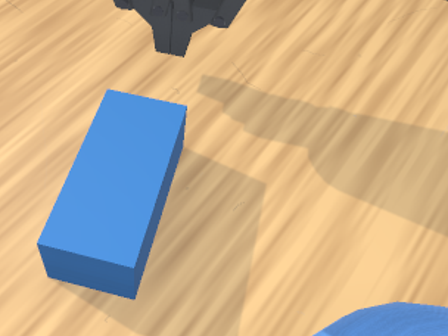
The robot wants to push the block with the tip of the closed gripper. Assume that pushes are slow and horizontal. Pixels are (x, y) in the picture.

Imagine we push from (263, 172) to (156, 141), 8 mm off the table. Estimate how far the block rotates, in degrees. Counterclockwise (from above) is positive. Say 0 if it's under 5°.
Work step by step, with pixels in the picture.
In the picture, it goes mostly left.
The center of mass is at (120, 188). Projected to the push's height, it's at (120, 195).
The push's line passes above the center of mass.
Pushing left, above the center of mass, turns it counterclockwise.
Answer: 32
